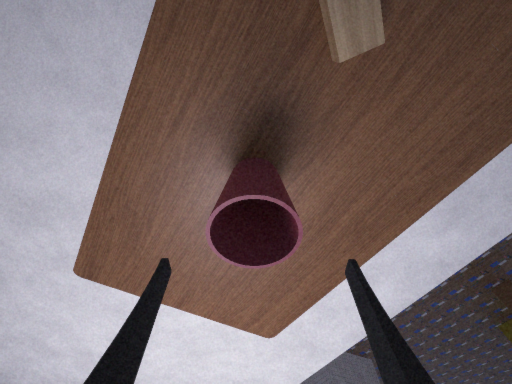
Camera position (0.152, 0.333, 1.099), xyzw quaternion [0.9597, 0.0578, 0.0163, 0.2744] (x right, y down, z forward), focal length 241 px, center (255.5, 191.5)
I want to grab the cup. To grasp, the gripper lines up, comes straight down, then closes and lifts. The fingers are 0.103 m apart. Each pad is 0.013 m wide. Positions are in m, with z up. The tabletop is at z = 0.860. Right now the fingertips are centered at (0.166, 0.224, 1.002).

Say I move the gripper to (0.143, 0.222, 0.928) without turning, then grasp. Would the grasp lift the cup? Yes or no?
No
